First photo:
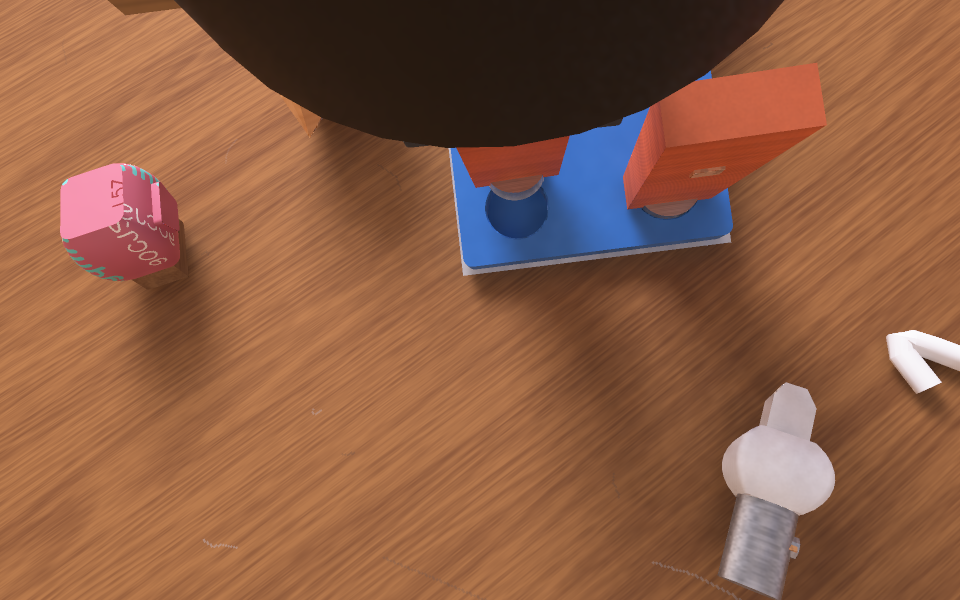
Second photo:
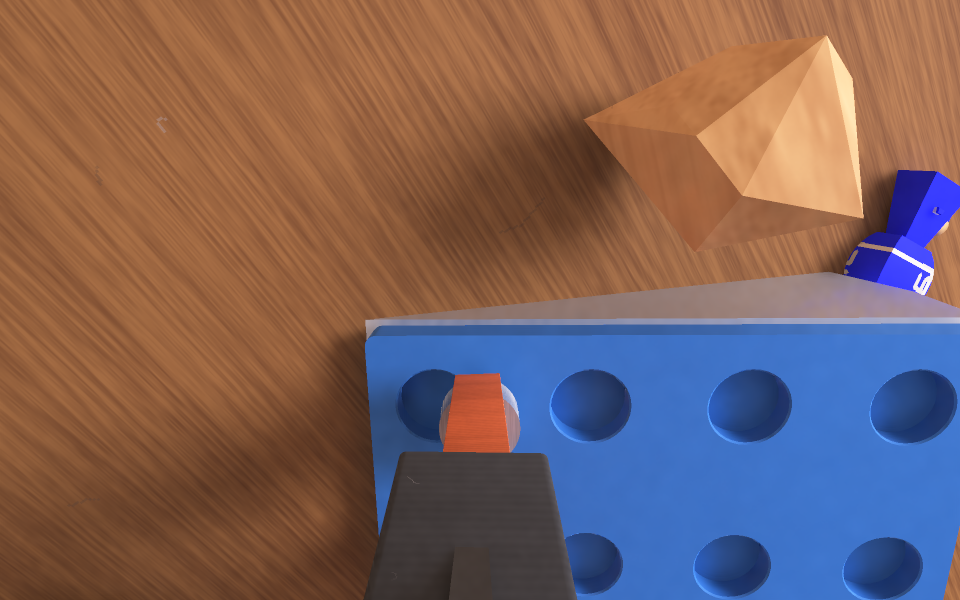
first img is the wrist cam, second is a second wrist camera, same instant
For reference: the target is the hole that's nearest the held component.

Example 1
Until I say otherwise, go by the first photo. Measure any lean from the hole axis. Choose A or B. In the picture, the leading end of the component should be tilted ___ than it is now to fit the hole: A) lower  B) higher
B

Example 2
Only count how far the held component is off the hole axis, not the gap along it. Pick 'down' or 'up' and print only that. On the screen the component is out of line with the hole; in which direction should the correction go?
down

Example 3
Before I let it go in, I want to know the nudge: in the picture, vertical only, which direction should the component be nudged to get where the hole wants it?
Down

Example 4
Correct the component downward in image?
Yes
